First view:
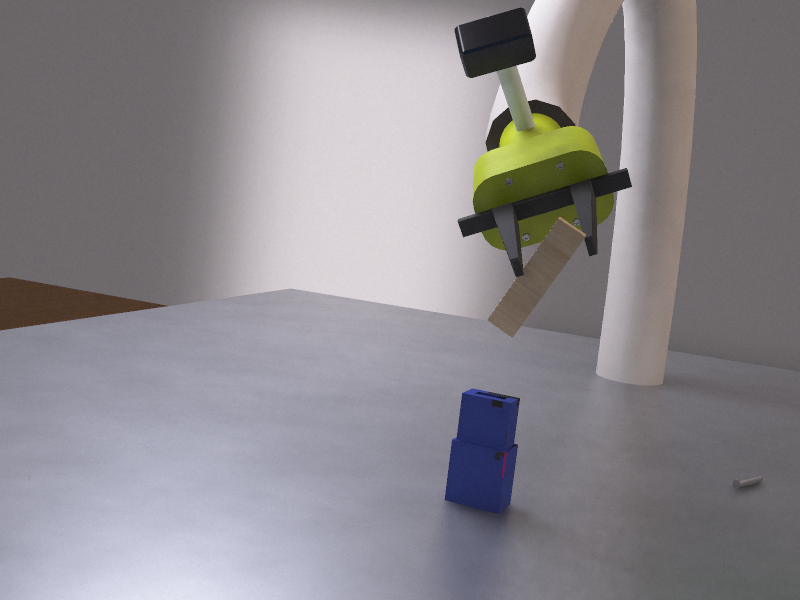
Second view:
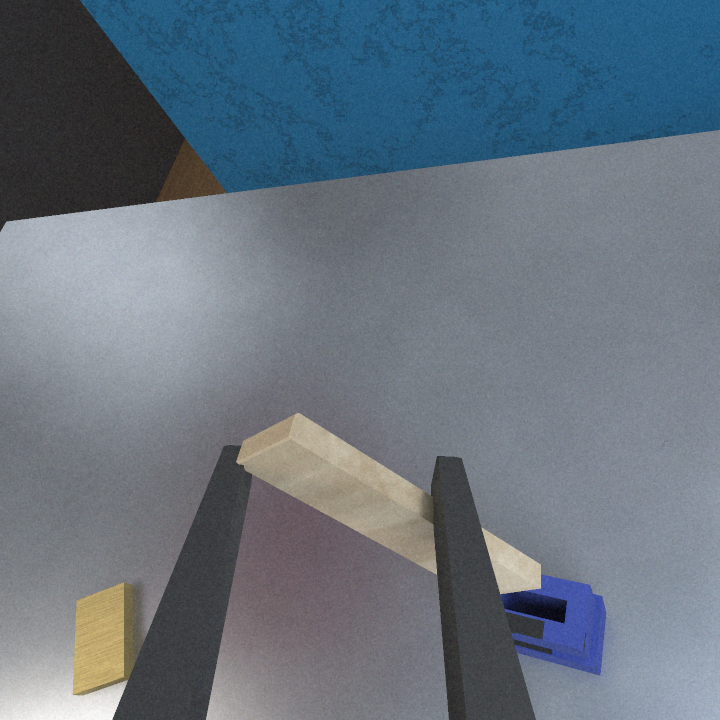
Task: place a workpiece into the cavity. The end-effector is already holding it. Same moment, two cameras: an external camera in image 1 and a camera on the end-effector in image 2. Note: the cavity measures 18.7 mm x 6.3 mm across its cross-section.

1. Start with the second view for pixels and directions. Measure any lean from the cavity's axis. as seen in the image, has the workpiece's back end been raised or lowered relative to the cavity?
it's been raised.
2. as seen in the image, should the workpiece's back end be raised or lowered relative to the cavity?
it should be lowered.
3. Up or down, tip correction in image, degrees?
Up 12.6°
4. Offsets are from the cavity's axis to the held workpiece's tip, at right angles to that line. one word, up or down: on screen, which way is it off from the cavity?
down
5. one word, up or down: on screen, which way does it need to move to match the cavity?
up
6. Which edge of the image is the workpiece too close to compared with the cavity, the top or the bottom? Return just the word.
bottom
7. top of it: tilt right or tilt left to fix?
right
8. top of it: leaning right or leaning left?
left
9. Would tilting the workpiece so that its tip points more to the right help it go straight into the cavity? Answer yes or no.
no
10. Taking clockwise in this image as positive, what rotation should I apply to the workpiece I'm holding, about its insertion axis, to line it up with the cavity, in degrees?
+11.9°
